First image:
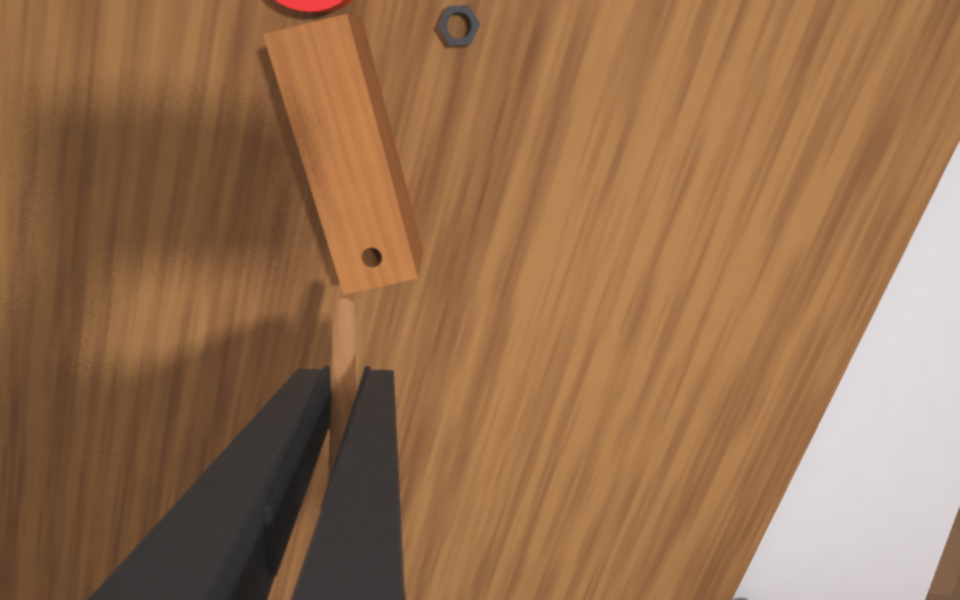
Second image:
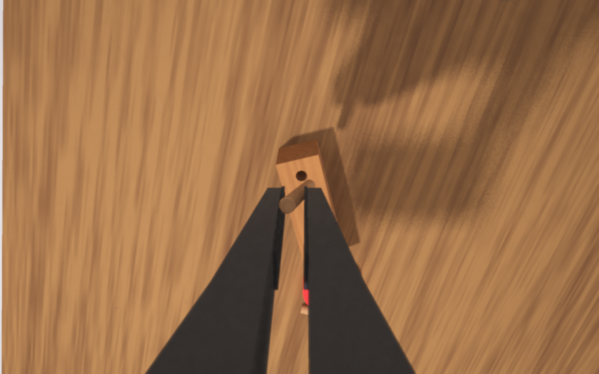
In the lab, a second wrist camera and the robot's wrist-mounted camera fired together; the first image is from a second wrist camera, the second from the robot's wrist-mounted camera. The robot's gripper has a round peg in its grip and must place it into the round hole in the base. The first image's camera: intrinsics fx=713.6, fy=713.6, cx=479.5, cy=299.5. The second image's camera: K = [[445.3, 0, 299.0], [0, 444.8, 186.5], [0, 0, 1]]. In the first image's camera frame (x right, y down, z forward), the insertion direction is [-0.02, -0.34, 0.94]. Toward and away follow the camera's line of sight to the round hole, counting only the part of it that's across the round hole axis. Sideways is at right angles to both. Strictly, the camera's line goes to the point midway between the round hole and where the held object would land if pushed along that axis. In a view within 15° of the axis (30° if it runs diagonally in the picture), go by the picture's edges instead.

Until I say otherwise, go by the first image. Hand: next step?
Swing the round peg's back end 13.3 degrees to the left and 10.4 degrees nearer to the camera, pivoting on its tip. Move the round peg 1.2 mm to the right and 5.8 mm nearer to the camera. Then push it straight in.
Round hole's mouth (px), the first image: (371, 257)
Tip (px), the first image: (344, 306)
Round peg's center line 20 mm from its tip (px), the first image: (343, 362)
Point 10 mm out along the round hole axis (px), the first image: (366, 269)
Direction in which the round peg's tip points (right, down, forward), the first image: [-0.15, -0.57, 0.81]
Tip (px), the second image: (309, 185)
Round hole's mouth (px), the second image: (301, 175)
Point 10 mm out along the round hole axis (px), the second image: (301, 183)
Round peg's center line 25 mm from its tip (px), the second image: (300, 193)
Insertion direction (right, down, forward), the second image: [0.01, -0.37, 0.93]
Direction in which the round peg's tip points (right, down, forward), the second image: [0.15, -0.12, 0.98]
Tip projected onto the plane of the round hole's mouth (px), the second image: (309, 166)
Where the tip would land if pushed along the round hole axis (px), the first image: (358, 274)
